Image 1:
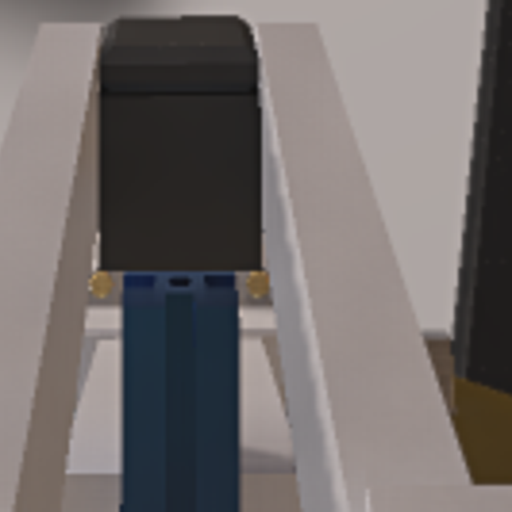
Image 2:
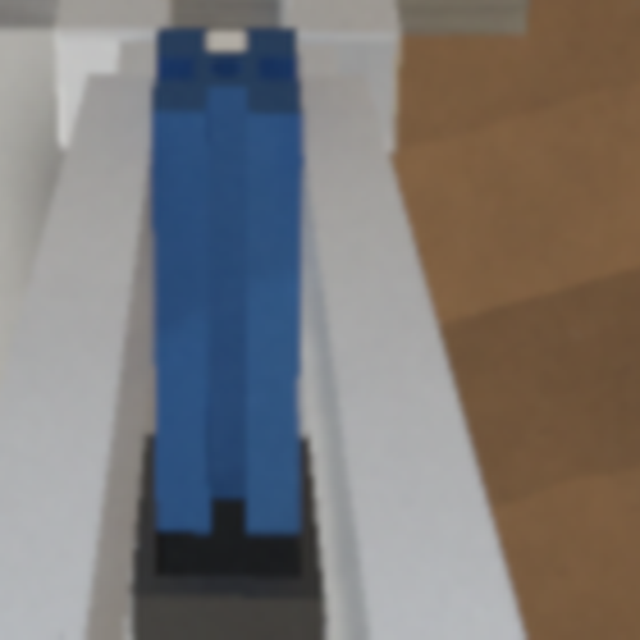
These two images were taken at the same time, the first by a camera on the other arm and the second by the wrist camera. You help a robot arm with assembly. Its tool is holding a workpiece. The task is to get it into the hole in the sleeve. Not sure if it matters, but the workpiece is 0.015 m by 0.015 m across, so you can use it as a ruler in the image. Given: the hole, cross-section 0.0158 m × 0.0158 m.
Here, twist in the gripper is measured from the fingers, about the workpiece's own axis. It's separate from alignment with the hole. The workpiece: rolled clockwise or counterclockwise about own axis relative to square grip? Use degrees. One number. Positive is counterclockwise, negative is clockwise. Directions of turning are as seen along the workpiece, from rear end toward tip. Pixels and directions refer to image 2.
0
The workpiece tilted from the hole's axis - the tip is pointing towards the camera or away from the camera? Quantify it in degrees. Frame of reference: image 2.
0°
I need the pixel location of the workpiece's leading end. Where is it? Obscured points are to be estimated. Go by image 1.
(179, 281)
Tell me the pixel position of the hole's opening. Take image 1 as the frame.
(179, 237)
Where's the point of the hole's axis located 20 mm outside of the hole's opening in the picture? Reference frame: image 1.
(180, 397)
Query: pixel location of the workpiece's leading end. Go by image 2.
(227, 471)
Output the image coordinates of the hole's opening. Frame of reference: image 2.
(228, 511)
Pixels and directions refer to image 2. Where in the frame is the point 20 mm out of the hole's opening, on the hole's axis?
(227, 361)
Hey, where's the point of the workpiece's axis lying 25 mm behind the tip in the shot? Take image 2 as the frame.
(227, 279)
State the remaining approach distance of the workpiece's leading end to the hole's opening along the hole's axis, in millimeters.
6 mm
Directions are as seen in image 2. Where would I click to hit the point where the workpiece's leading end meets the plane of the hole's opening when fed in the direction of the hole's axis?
(227, 513)
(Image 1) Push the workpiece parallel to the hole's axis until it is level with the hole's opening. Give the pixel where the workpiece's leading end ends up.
(179, 236)
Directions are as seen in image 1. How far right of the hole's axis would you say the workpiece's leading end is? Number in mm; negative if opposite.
0
